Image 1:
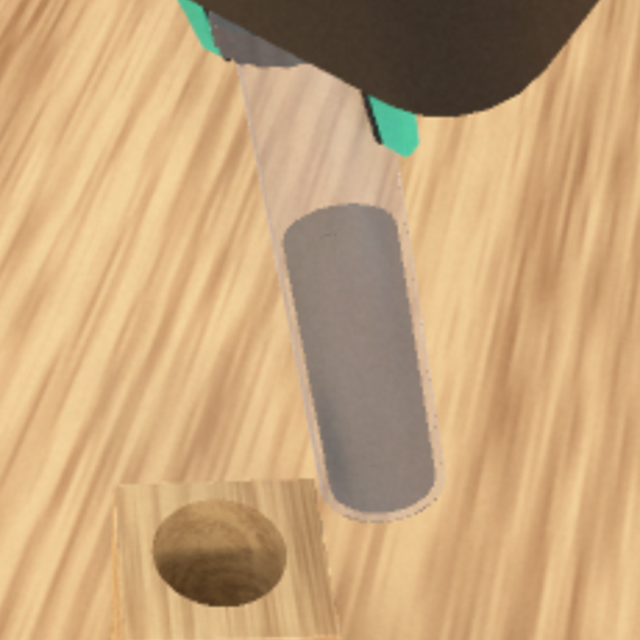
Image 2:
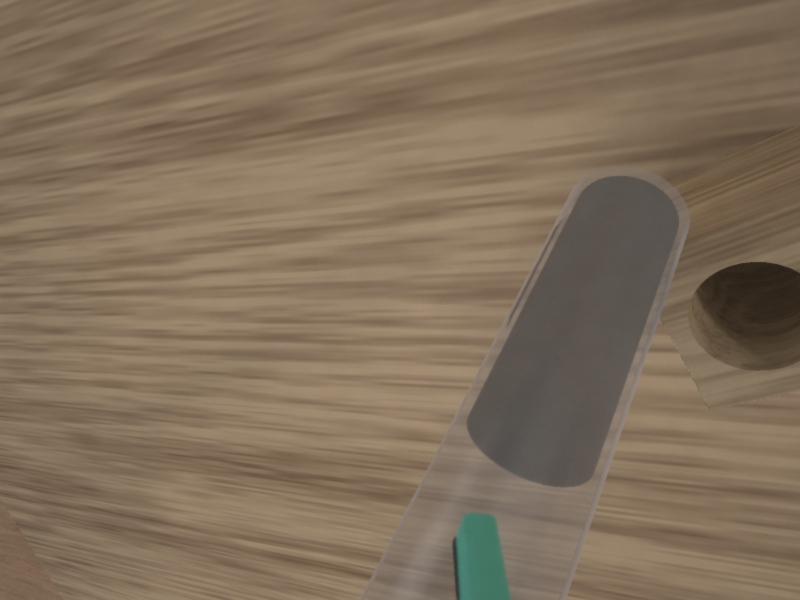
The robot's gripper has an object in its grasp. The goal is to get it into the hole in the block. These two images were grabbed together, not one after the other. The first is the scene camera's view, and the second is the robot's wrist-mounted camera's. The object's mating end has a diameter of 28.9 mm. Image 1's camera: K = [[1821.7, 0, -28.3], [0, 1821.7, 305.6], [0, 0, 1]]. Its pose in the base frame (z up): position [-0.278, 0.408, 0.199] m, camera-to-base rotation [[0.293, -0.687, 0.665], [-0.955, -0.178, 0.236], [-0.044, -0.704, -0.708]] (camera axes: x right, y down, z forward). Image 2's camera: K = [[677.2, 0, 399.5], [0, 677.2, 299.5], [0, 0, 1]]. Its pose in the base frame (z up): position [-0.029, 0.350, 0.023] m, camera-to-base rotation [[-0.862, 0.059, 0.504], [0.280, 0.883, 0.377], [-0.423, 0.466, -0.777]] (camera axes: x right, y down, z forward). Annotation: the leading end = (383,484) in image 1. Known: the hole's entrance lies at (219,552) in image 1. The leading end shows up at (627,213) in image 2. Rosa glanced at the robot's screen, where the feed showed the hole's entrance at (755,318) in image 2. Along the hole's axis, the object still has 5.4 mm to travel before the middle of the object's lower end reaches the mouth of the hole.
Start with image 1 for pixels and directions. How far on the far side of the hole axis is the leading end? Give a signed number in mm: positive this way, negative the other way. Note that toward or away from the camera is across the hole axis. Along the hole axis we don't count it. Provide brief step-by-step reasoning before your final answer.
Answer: Image 1: leading end at (383,484), hole at (219,552)
Image 2: leading end at (627,213), hole at (755,318)
Let g be the gap along the axis, d the offset away from image 1's camera, and s the offset to the right in image 1
s ≈ 35.1 mm
In image 1 it looks 19.5 mm out along the axis: 0.61 g + 0.79 d - 0.05 s = 19.5
In image 2 it looks -28.3 mm across the axis (right is positive): -0.99 d - 0.16 s = -28.3
Solving: g = 5.2 mm, d = 22.9 mm
So: 22.9
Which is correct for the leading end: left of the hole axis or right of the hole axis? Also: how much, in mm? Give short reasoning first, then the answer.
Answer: Leading end at (383,484), hole at (219,552)
Gap along the axis ≈ 5.4 mm
Pushed straight in, it lands at (380,499)
Its miss has a component of 152.7 px right
Scale that way ≈ 4.35 px/mm
Offset = 152.7 / 4.35 = 35.1 mm
So: right, 35.1 mm
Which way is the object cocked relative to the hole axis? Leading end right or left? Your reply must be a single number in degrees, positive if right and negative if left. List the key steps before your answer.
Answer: Leading end at (383,484)
50 mm back along its center line: (352,311)
If it were straight, that would be at (410,337)
The difference has a component of 59.3 px left
At about 4.7 px/mm, that's 59.3 / 4.7 = 12.6 mm
Its tail end leans asin(12.6 / 50) = 15° that way, so its leading end points right
So: 15
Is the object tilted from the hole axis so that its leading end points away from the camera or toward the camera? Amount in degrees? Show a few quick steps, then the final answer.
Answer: If it were straight, the object would be seen about 40° from end-on
It's seen about 50° from end-on
Its tail end leans 50 - 40 = 10° away from the camera, so its leading end points toward the camera
So: toward, 10°
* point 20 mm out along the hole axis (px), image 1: (224,497)
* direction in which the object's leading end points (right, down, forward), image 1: [0.25, 0.82, 0.52]
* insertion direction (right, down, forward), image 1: [0.04, 0.70, 0.71]
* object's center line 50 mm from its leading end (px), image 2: (562,365)
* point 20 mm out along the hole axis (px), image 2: (754,361)
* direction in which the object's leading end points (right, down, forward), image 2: [0.45, -0.68, 0.57]
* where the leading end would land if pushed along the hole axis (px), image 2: (630,205)
